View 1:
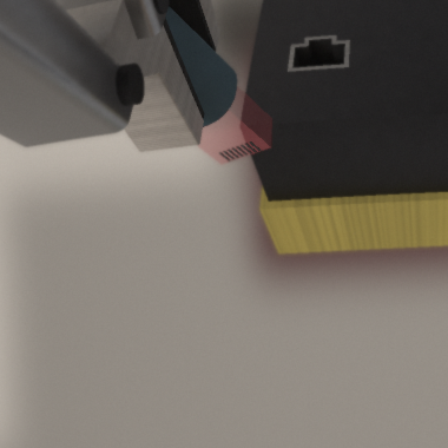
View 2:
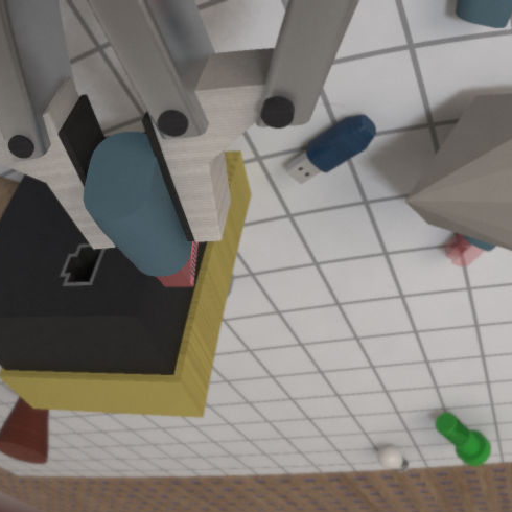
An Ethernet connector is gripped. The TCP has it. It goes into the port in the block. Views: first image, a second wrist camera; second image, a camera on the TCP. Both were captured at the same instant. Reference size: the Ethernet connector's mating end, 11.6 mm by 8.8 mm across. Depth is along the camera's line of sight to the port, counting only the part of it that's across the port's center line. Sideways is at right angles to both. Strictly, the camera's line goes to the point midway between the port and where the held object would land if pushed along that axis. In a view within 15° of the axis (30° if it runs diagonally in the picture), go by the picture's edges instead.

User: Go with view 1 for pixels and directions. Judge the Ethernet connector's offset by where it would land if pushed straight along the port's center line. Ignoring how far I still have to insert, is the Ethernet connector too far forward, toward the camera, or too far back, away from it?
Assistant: It's too far forward.
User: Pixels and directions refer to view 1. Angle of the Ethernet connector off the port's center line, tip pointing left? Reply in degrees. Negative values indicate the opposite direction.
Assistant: -21
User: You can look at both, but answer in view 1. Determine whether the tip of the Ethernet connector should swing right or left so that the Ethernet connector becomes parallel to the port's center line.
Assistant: Left
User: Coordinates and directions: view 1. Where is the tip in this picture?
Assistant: [247, 142]
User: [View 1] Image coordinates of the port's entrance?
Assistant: [319, 55]
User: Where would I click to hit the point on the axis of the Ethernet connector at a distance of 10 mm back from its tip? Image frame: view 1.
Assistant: [217, 116]
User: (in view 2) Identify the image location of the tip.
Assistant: [182, 262]
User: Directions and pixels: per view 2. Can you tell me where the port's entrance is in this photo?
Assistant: [85, 264]
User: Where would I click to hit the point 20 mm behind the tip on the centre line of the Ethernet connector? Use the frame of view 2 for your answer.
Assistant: [157, 228]
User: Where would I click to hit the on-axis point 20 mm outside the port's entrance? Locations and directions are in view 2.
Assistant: [54, 213]
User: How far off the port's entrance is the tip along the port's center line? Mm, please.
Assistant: 11.8 mm
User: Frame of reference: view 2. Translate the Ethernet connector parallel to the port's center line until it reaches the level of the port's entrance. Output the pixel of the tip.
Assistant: [196, 293]
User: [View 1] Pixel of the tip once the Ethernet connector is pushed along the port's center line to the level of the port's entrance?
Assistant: [260, 177]
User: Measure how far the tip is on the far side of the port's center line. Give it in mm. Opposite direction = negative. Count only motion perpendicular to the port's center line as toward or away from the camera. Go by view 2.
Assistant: -29.9
